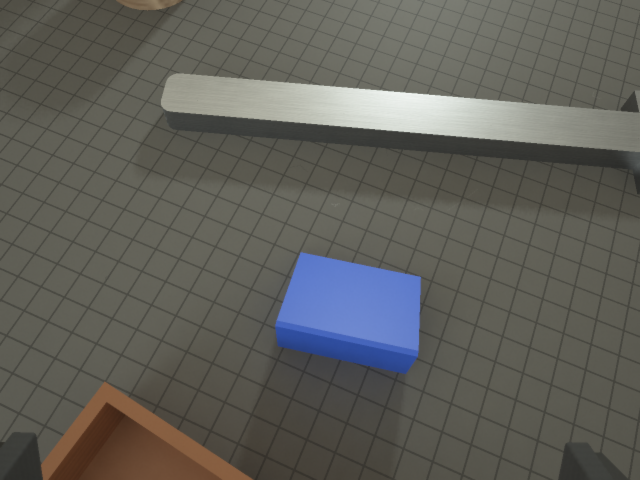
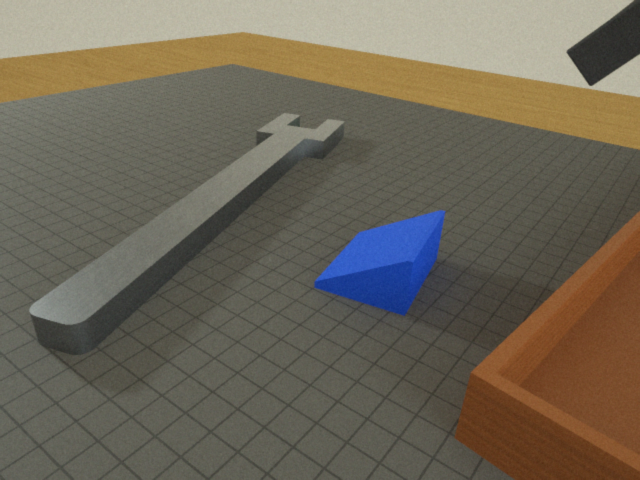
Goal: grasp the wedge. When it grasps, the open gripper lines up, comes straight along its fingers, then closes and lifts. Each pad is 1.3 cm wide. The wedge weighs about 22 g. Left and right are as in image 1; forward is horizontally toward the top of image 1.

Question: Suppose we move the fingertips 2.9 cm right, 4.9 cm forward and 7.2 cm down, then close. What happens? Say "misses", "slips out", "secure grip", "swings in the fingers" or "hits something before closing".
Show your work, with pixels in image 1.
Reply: Open fingertips: (241, 335) and (531, 341)
Their height above the table: 1.1 cm
Way in: clear.
The fingers overlap it by 1.6 cm from their tips.
Width at the pads: 4.7 cm
Once gripped, the pads press on it head-on.
Weight: about 22 g
Center of mass: (350, 316)
The pads can hold that.
Answer: secure grip

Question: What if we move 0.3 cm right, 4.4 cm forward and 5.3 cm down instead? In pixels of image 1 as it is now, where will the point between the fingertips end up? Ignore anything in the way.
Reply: (312, 337)
